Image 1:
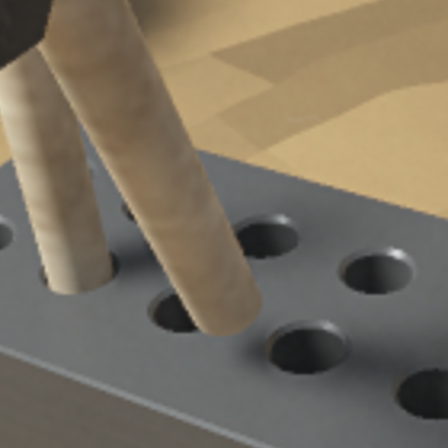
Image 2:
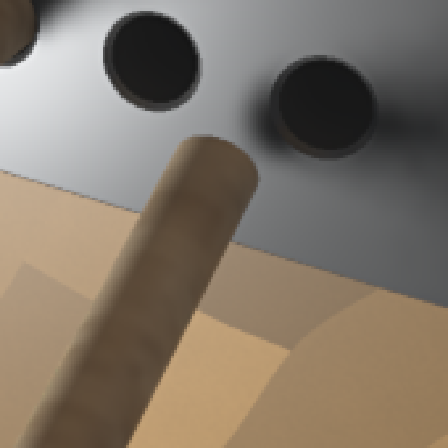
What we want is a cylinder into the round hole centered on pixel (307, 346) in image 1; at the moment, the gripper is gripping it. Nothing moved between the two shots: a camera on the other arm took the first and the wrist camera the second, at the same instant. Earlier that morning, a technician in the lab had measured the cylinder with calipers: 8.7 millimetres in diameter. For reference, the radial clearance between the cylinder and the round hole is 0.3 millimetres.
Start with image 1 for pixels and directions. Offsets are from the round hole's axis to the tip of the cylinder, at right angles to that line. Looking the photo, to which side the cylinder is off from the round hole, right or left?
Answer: Left
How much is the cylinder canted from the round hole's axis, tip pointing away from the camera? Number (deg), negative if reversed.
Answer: 17
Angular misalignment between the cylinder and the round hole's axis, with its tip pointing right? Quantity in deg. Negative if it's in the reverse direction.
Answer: 11
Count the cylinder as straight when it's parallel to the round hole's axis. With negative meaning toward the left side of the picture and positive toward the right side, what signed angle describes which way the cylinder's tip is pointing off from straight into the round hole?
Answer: +11°
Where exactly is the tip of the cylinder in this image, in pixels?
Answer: (226,305)
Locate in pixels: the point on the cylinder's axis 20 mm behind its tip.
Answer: (171,197)
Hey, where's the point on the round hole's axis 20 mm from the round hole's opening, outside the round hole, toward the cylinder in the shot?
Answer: (293,208)
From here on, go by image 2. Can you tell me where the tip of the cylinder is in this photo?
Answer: (216,168)
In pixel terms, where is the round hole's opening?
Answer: (323,108)
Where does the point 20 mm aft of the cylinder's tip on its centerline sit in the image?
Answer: (137,320)
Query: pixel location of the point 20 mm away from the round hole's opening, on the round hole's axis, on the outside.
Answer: (252,195)
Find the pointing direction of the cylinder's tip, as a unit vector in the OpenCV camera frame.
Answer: [0.44, -0.75, 0.49]
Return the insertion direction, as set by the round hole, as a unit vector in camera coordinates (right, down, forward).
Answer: [0.48, -0.50, 0.72]
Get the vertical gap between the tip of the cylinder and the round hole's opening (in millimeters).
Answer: 8
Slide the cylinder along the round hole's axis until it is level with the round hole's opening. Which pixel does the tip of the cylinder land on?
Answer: (243,138)
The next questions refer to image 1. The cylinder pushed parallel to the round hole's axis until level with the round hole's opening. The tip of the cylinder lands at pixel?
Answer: (234,354)
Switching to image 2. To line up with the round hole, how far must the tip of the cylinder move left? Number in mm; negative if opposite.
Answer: -8
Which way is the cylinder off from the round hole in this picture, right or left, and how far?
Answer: Left, 8 mm
